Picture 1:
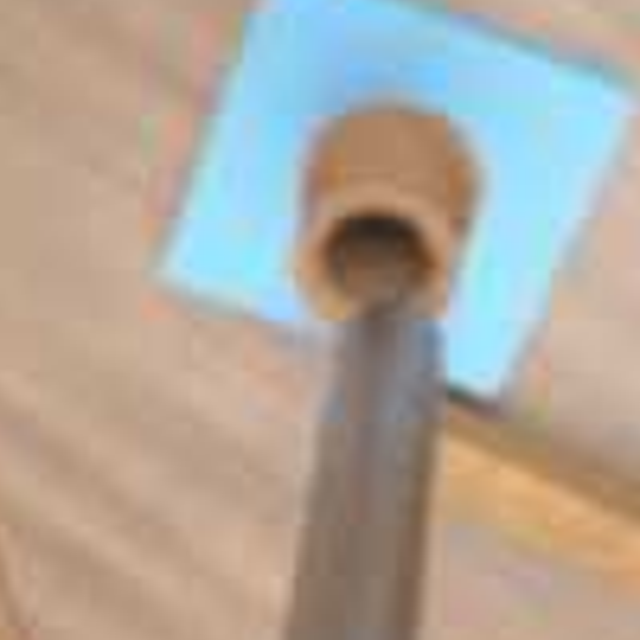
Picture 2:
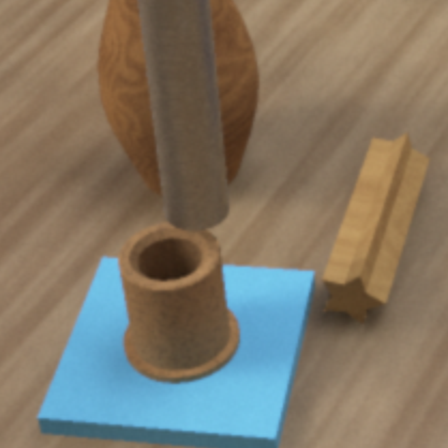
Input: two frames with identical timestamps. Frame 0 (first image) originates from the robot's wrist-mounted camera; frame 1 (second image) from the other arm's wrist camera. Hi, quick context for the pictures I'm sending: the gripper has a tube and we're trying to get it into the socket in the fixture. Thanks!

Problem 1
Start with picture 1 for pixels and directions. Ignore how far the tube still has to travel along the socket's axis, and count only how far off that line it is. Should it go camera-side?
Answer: Yes.
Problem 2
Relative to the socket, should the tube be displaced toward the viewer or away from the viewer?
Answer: Toward the viewer
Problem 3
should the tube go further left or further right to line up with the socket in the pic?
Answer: further left
